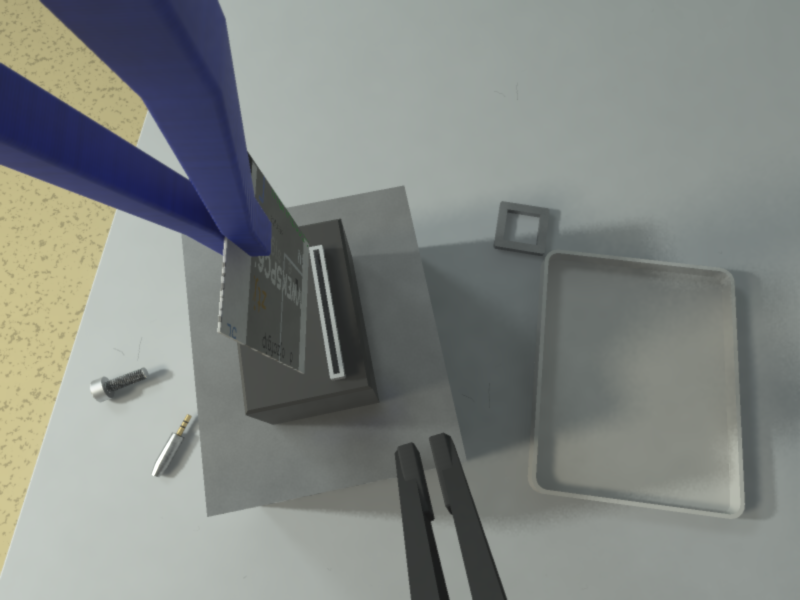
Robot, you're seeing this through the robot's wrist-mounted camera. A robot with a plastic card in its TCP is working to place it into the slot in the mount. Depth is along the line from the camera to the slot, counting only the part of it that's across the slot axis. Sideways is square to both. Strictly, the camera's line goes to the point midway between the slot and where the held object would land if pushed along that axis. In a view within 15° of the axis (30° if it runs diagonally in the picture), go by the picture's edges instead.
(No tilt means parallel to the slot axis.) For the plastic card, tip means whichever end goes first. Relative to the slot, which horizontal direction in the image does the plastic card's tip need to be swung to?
Left

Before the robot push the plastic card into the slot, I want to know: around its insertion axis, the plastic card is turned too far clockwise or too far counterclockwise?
Too far clockwise

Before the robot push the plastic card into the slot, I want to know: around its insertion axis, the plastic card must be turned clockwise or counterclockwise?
Counterclockwise

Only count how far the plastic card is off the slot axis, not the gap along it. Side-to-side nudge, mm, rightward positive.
6.4 mm
